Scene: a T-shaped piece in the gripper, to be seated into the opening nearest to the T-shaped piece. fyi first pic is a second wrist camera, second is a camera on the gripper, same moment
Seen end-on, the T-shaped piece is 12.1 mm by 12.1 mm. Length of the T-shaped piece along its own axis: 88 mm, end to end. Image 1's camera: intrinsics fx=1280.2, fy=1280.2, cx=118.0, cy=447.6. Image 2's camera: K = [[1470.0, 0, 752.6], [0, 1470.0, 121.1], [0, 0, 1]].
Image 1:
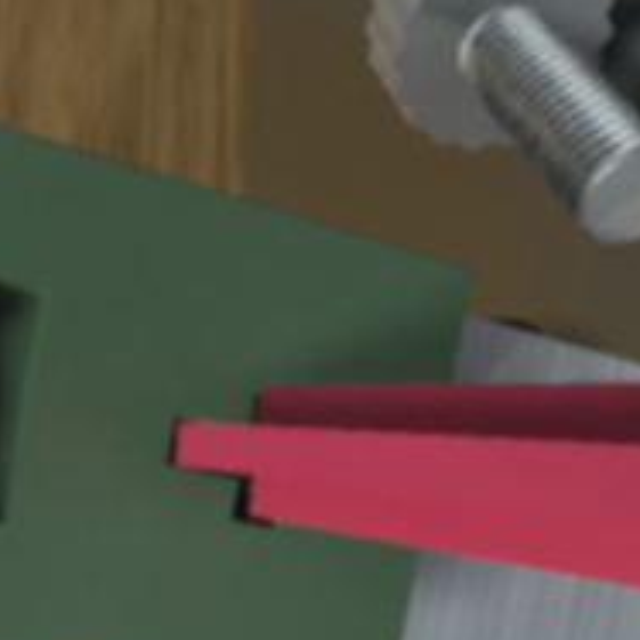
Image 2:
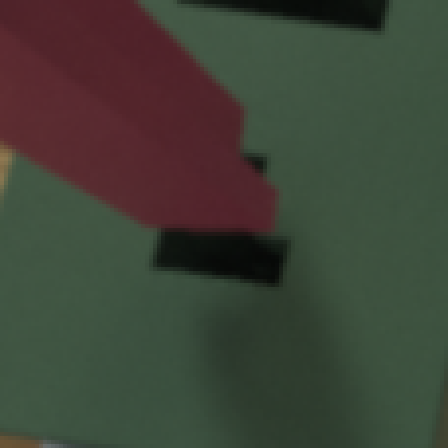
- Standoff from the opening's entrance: 6.5 mm
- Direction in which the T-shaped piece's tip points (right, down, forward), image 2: [-0.06, 0.27, 0.96]
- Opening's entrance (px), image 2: [230, 215]
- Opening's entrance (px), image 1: [231, 452]
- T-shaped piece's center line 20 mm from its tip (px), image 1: [350, 458]
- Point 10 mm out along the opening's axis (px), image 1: [280, 458]
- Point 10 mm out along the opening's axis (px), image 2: [199, 192]
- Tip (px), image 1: [232, 448]
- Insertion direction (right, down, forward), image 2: [-0.05, 0.28, 0.96]
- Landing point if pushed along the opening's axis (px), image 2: [239, 185]
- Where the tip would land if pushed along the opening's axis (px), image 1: [203, 445]
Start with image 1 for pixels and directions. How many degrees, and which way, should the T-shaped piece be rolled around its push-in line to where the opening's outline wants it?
6.7° clockwise.
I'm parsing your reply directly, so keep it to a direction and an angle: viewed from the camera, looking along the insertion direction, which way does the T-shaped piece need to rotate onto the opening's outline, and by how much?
clockwise 6.7°
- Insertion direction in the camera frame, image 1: [-0.37, -0.05, 0.93]
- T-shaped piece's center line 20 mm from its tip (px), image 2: [150, 114]
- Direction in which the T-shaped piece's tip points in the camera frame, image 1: [-0.38, -0.04, 0.92]
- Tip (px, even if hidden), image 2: [220, 170]
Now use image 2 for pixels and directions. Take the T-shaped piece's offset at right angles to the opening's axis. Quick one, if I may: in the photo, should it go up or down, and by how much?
Down, 3.1 mm
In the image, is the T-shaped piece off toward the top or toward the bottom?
Top
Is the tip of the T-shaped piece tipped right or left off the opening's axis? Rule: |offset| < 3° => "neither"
neither
